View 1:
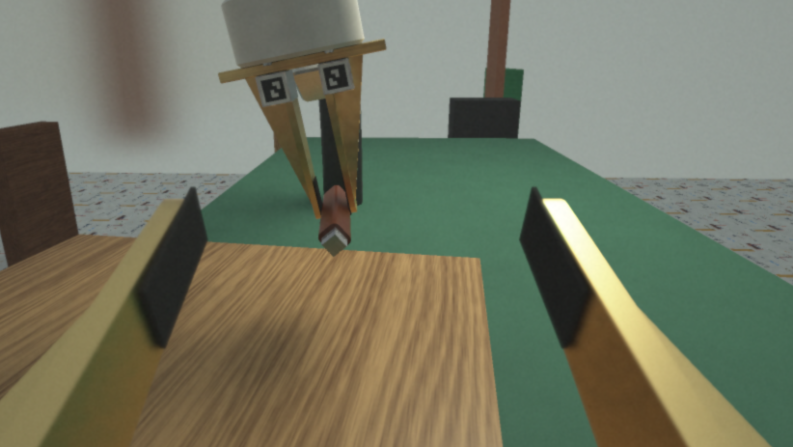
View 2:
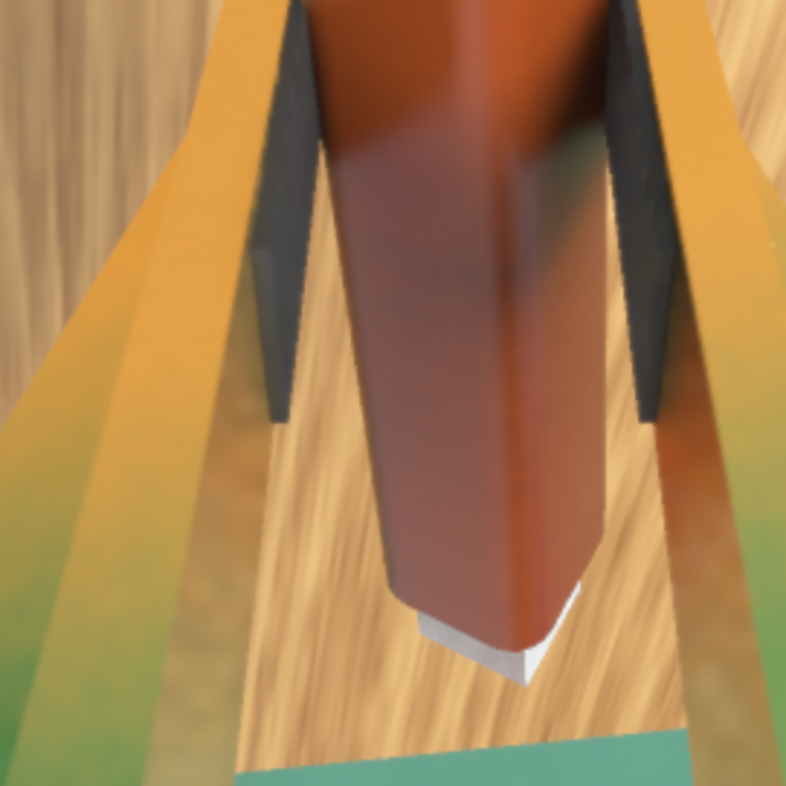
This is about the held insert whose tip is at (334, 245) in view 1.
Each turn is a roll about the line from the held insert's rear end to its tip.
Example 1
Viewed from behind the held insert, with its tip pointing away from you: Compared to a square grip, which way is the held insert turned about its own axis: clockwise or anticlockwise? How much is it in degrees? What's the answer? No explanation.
Clockwise, 29°
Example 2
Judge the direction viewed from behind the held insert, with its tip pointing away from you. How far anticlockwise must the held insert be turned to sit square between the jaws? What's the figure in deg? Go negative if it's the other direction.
29
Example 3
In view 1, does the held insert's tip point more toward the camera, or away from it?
Toward
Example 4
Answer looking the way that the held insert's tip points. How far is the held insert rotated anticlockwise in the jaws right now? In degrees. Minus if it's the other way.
-29
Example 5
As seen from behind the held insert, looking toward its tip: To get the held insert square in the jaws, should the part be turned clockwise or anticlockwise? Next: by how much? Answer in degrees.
Anticlockwise, 29°
